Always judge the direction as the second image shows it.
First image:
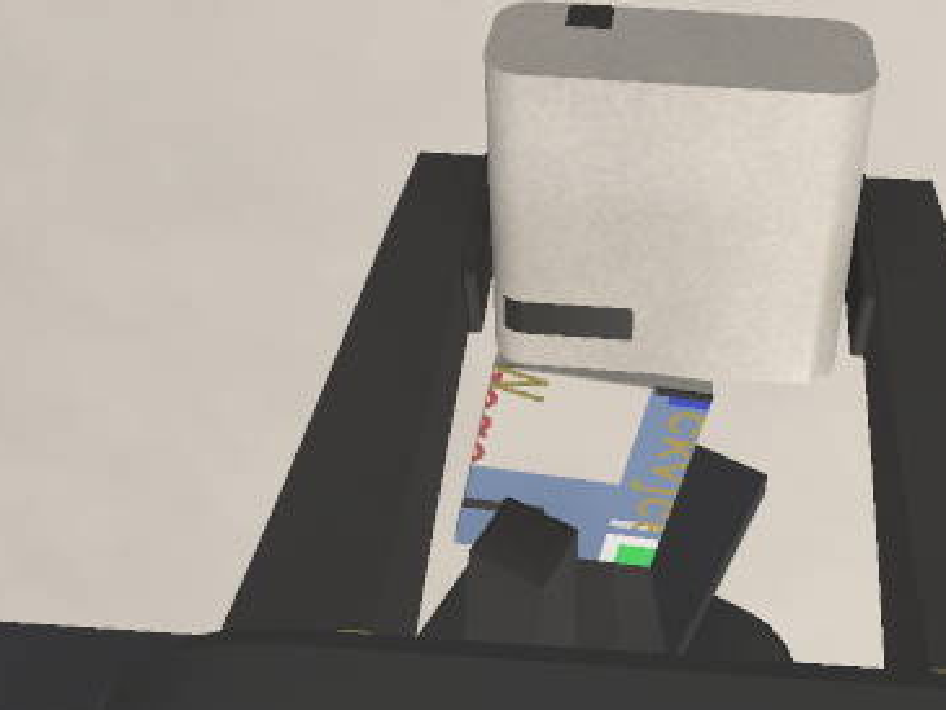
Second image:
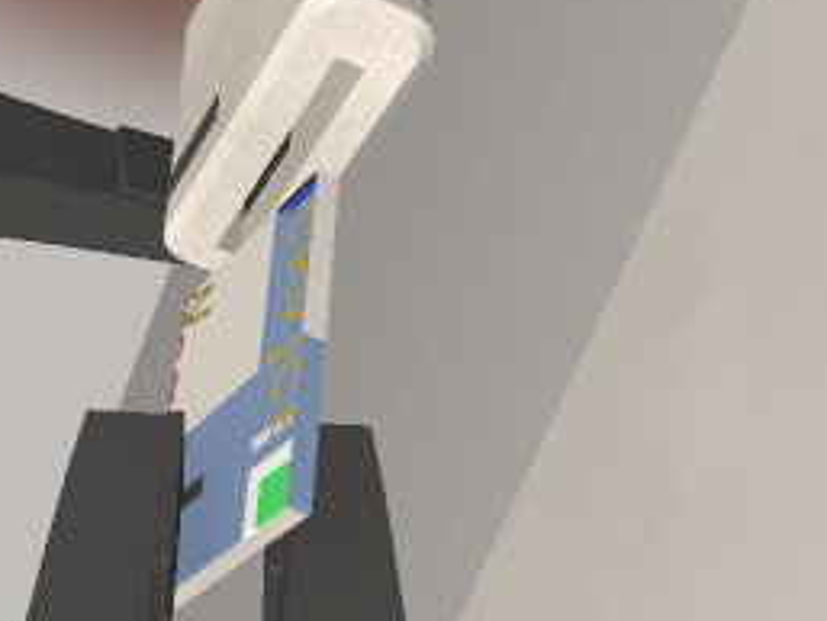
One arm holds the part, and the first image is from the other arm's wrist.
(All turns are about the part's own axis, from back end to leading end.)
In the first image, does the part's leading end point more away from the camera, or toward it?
Toward
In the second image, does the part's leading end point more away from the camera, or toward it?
Away
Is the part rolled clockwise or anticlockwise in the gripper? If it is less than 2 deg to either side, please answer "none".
Clockwise
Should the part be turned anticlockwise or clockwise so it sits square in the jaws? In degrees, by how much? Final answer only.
27.5 deg anticlockwise
